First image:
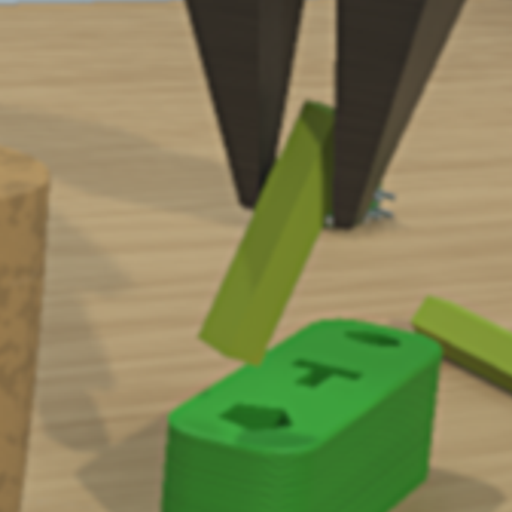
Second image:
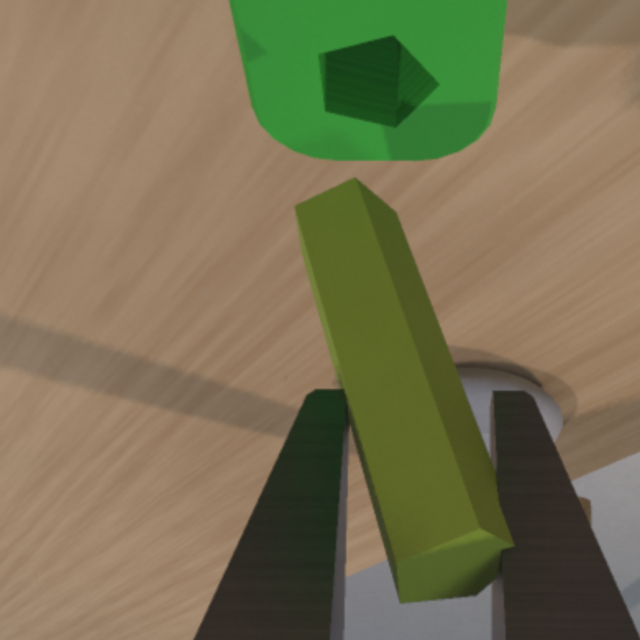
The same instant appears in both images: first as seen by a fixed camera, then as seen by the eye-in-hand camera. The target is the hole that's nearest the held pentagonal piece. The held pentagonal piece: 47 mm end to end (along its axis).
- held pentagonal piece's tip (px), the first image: [228, 349]
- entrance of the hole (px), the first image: [257, 417]
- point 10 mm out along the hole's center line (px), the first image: [261, 365]
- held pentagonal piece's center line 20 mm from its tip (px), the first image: [274, 250]
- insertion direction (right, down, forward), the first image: [-0.10, 0.96, 0.27]
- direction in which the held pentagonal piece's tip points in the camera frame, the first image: [-0.41, 0.89, 0.17]
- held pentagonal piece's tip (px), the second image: [342, 222]
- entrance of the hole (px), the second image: [374, 84]
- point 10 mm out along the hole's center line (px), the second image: [372, 151]
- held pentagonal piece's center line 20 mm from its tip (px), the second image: [383, 346]
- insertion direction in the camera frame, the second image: [0.01, -0.90, 0.43]
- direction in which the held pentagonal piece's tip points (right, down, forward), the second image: [-0.25, -0.77, 0.59]
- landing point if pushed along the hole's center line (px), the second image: [347, 128]
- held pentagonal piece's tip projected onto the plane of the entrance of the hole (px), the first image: [222, 424]

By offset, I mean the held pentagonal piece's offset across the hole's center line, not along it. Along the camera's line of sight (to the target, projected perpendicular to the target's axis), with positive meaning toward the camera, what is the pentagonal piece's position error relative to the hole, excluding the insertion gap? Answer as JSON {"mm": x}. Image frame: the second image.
{"mm": -7.6}

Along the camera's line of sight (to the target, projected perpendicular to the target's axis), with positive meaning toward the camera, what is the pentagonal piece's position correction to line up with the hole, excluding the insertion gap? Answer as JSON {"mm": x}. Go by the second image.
{"mm": 7.6}

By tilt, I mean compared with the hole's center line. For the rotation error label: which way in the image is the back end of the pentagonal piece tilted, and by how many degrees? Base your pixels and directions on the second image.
Right, 14°

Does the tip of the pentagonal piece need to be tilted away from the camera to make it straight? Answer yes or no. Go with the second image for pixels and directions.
no

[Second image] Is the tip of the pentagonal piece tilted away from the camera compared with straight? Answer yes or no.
yes

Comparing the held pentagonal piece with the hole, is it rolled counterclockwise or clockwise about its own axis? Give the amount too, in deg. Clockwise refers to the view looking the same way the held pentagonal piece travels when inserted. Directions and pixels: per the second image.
0°

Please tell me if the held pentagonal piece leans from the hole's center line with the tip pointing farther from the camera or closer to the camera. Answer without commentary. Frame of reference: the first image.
closer

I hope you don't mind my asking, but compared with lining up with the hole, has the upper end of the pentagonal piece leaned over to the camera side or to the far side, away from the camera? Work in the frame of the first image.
Far side

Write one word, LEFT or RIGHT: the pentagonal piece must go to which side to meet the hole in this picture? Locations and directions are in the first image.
RIGHT
